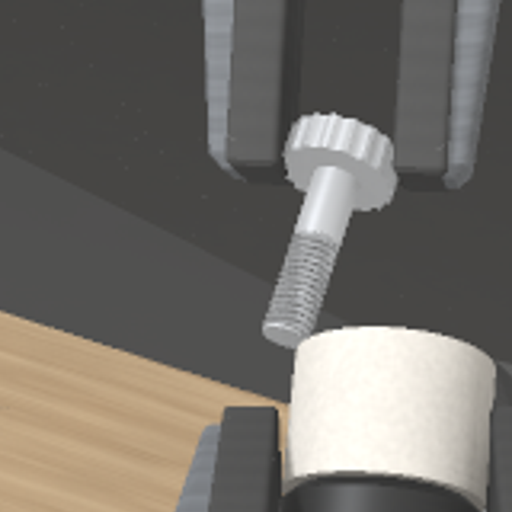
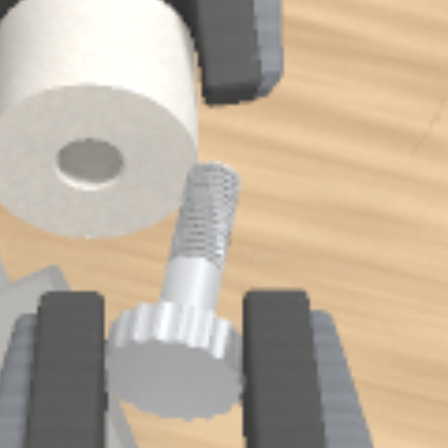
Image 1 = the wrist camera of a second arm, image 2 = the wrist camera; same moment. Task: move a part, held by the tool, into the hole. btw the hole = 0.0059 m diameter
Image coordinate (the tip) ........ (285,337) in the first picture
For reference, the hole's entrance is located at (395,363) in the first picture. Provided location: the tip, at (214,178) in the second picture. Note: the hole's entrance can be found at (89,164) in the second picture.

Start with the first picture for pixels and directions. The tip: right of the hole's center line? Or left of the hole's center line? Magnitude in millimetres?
Left, 11.1 mm

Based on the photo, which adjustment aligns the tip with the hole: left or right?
Right

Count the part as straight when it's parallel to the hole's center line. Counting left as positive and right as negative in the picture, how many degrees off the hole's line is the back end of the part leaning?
-11°

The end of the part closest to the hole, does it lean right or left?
It leans left.

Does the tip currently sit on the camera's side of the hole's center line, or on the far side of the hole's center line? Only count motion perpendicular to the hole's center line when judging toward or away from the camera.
Far side

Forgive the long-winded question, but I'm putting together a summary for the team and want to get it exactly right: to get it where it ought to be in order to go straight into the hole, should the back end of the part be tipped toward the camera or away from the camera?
Toward

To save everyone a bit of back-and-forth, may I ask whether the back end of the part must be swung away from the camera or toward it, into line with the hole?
Toward
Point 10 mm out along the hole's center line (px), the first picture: (404,268)
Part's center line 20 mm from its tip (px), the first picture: (341,164)
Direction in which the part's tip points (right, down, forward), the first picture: [-0.27, 0.92, -0.29]
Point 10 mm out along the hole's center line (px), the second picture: (87,247)
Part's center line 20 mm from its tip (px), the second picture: (175,361)
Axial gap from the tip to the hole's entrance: 2.0 mm
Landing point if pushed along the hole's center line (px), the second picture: (213,162)
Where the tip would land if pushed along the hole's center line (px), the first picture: (282,356)

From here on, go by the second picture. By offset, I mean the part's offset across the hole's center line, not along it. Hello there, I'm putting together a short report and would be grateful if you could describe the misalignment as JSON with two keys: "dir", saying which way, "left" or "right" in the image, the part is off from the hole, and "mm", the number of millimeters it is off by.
{"dir": "right", "mm": 11.2}

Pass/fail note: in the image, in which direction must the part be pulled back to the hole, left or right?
Left

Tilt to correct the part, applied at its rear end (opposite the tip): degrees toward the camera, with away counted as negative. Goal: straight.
5°

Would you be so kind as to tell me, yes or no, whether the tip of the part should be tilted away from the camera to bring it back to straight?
Yes
